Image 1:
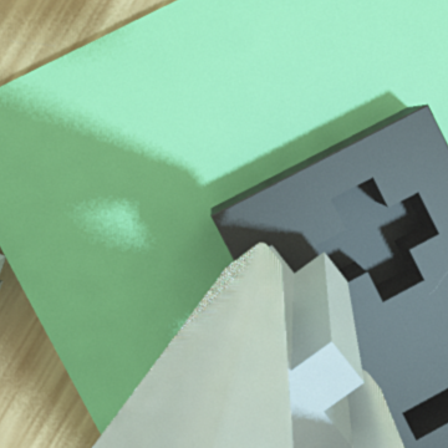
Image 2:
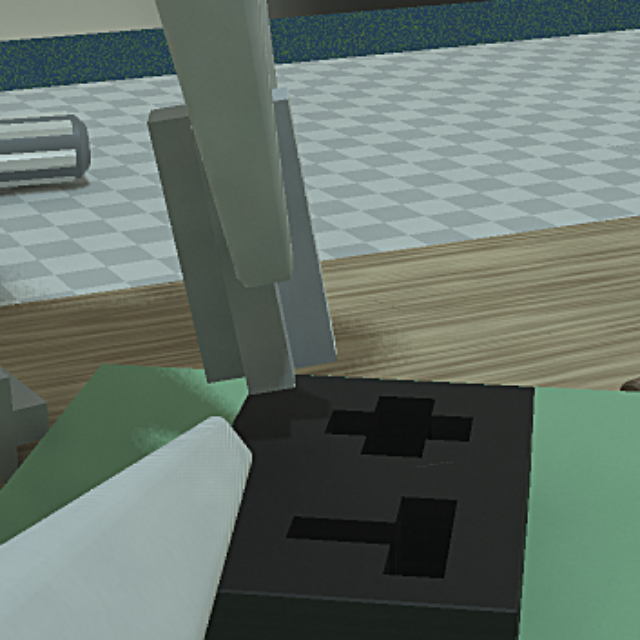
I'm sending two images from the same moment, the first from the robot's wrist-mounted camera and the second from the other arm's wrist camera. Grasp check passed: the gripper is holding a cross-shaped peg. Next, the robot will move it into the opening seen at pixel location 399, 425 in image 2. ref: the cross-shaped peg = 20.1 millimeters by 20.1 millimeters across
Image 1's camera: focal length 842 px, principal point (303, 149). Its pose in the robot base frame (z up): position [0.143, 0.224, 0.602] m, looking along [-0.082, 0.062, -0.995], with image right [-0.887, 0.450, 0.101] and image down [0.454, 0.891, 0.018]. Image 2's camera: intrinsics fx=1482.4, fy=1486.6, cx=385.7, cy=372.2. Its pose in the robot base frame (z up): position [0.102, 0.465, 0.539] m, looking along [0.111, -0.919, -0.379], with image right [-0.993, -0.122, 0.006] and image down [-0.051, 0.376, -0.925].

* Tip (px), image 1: (290, 300)
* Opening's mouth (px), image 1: (378, 239)
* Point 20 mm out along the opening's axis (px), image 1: (400, 254)
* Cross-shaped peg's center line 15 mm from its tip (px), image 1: (289, 331)
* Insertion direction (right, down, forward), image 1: [-0.10, -0.02, 0.99]
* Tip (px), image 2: (272, 362)
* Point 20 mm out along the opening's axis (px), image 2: (400, 304)
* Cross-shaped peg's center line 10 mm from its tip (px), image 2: (259, 304)
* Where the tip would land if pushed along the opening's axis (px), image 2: (273, 419)
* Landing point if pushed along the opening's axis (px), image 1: (286, 290)
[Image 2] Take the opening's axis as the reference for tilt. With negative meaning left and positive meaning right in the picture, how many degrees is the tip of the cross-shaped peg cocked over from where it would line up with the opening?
9°
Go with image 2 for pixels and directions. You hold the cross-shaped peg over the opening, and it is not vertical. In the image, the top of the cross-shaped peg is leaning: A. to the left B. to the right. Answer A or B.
A
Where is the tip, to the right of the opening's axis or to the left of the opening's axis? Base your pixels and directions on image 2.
Left
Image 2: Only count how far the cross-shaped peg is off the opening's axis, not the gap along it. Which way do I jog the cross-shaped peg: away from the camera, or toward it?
toward
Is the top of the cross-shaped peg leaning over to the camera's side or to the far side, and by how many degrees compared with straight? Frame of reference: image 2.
To the camera's side, 3 degrees.
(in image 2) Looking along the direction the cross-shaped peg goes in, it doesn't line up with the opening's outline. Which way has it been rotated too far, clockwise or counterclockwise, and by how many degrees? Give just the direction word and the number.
counterclockwise 11
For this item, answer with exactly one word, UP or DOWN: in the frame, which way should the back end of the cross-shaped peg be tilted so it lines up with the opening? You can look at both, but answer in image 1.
UP
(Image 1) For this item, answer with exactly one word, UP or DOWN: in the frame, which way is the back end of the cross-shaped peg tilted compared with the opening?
DOWN
